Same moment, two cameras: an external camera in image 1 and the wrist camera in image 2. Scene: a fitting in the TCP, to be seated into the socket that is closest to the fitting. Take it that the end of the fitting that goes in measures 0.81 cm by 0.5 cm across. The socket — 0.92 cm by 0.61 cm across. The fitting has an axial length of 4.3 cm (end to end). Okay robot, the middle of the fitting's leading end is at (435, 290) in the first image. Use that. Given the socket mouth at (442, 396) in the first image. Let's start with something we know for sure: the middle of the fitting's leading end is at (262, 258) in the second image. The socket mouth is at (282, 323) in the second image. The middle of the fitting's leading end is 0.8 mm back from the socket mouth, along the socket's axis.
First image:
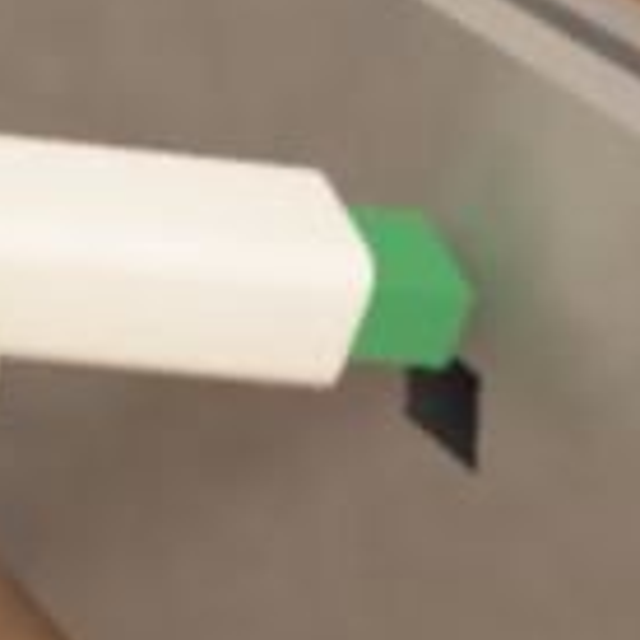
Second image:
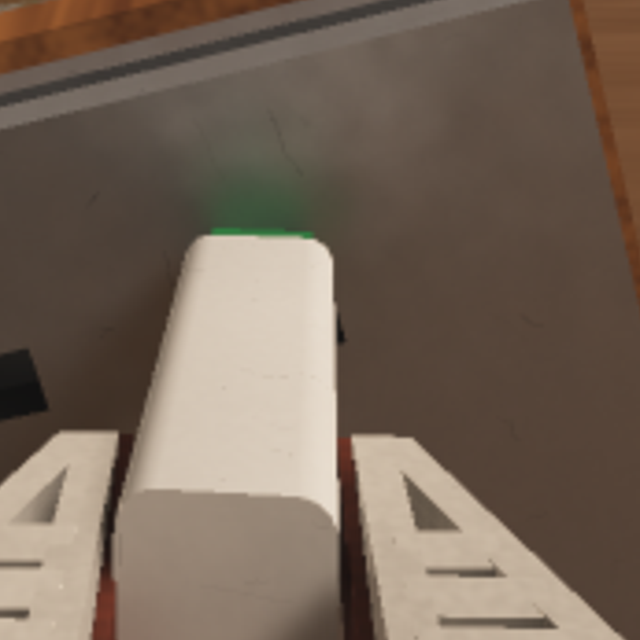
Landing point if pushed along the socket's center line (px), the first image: (448, 289)
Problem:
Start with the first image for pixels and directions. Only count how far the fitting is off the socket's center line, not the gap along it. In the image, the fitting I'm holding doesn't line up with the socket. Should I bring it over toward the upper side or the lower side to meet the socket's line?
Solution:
lower
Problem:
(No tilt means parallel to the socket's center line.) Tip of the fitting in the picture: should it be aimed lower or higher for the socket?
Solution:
higher
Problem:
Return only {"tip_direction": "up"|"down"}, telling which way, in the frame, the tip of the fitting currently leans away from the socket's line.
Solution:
{"tip_direction": "down"}
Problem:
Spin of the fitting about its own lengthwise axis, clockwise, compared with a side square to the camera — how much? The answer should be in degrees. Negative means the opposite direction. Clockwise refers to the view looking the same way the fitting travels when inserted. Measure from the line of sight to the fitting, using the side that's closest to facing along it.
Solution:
33
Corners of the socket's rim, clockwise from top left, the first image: (409, 317), (482, 376), (476, 476), (404, 415)
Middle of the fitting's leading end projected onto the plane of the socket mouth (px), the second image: (262, 253)
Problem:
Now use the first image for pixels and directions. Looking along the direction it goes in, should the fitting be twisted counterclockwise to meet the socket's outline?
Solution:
Yes.
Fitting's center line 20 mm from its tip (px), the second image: (249, 372)
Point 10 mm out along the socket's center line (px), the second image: (286, 400)
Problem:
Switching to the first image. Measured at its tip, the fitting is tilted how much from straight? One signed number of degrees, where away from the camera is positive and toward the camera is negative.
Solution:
+3°
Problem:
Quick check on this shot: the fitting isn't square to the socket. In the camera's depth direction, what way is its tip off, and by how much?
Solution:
Away from the camera, 3°
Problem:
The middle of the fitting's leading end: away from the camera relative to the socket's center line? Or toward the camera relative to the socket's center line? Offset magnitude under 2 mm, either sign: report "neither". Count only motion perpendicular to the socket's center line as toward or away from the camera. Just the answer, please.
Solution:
Toward
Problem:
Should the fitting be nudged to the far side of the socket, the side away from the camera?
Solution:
Yes
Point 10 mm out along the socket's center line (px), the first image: (283, 411)
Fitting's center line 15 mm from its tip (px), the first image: (198, 265)
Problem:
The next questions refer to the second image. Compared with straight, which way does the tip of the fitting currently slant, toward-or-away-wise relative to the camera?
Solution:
Away from the camera
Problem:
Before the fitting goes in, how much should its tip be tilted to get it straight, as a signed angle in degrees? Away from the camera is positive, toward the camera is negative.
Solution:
-10°
